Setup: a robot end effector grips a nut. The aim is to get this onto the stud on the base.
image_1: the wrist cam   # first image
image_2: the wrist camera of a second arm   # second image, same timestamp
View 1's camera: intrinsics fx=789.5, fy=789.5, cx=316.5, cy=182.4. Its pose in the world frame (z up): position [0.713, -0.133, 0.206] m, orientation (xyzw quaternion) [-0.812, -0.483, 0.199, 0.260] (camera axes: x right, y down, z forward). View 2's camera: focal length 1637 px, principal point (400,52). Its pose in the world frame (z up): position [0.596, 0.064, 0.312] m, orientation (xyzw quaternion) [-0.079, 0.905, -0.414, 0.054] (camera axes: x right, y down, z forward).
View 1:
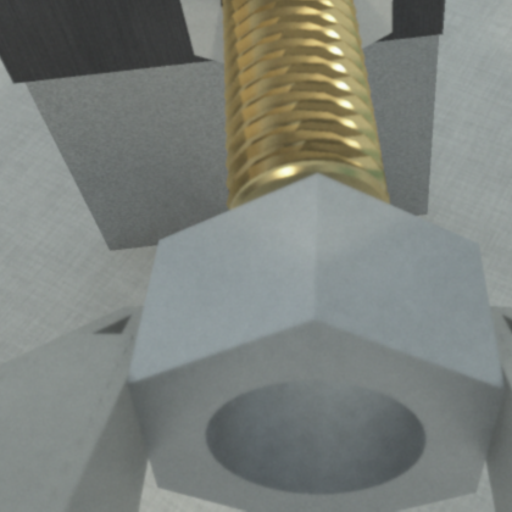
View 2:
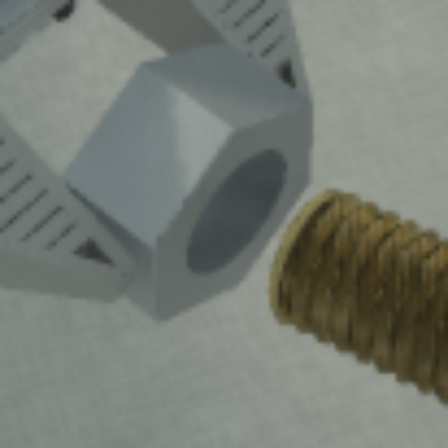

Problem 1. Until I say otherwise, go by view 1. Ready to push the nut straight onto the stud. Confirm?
Not yet. Swing the nut's back end 6° to the right and 9° away from the viewer, pivoting on its leading end. Move the nut 2.0 mm away from the viewer. Then push it straight on.
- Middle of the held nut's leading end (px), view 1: (318,298)
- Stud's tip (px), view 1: (310,219)
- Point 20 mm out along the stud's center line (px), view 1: (323,346)
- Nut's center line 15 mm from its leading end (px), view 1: (316,400)
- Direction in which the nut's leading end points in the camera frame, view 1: [0.02, -0.68, 0.74]
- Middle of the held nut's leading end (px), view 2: (237,212)
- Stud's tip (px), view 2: (308,253)
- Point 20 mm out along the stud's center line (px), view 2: (211,207)
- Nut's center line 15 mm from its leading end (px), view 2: (172,164)
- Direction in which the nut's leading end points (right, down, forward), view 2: [0.78, 0.50, -0.37]
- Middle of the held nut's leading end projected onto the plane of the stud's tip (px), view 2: (307,245)
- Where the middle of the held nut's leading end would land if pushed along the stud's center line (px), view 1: (309,211)
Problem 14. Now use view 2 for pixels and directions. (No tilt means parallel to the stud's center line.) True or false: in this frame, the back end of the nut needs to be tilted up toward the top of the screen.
False
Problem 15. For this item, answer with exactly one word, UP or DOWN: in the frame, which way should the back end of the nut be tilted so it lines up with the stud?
DOWN
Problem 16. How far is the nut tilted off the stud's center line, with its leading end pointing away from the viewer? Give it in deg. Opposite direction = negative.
+5
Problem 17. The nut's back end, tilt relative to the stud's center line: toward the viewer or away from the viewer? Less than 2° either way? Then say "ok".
Toward
